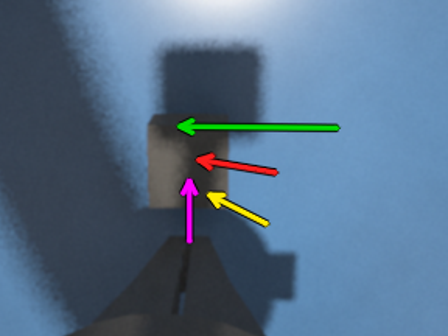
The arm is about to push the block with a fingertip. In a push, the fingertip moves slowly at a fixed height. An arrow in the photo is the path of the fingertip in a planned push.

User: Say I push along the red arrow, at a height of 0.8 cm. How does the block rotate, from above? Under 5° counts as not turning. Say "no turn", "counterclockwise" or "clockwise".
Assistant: no turn

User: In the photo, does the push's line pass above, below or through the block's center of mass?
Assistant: Through it

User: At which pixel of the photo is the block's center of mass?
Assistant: (189, 159)

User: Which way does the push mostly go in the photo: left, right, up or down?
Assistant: left

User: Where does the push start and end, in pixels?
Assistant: From (275, 172) to (199, 159)
